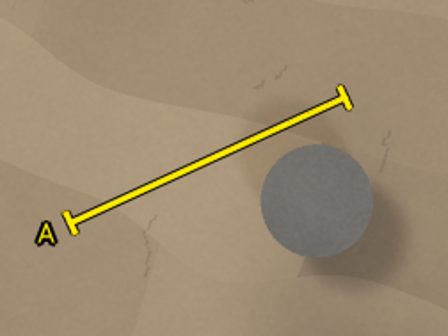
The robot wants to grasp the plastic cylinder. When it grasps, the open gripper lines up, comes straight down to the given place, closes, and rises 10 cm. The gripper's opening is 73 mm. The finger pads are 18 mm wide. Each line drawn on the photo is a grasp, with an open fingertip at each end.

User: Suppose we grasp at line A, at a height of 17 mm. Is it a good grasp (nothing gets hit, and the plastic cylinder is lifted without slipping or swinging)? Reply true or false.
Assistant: false
